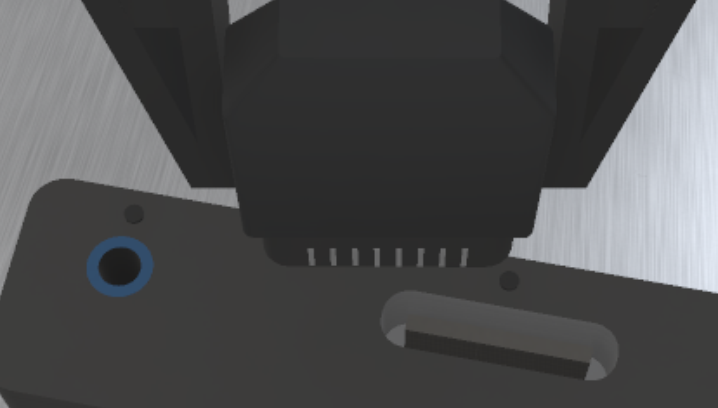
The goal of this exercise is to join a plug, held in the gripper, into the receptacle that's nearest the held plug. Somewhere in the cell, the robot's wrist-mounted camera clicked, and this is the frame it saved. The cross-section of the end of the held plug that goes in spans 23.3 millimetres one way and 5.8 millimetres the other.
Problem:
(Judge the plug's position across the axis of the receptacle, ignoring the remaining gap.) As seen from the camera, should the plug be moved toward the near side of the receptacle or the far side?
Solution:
near
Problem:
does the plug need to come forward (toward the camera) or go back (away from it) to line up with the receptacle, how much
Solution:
forward, 4 mm
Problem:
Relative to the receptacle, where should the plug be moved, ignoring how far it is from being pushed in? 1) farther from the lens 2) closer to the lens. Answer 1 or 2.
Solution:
2
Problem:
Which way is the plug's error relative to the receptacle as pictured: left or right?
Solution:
Left
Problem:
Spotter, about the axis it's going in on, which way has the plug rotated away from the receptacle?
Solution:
Counterclockwise
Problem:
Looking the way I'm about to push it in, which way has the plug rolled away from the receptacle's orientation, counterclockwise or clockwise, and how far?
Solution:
Counterclockwise, 11°.
